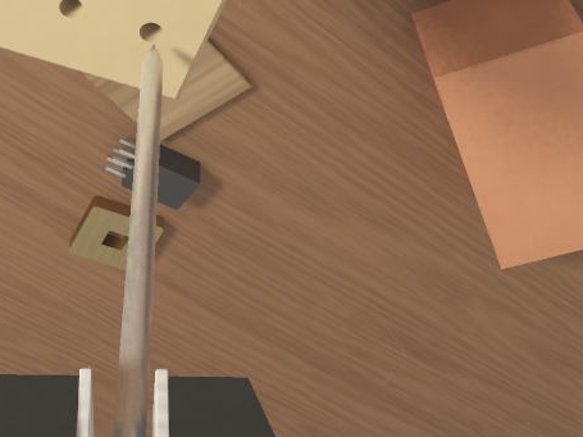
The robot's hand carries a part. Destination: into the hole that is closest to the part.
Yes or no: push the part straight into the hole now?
Yes. It's lined up and straight, so slide it straight in.
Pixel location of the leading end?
[154, 45]
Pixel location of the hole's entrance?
[151, 32]
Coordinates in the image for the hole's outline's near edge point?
[151, 22]
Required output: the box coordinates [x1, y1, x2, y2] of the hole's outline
[139, 22, 163, 42]
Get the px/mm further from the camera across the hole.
6.6
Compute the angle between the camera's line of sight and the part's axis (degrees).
36.2°
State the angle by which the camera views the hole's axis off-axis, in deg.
35.3°
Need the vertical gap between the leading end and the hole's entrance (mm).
2.1 mm
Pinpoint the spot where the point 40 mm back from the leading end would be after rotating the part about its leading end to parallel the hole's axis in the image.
[137, 316]
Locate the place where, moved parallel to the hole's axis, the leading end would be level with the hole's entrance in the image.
[154, 35]
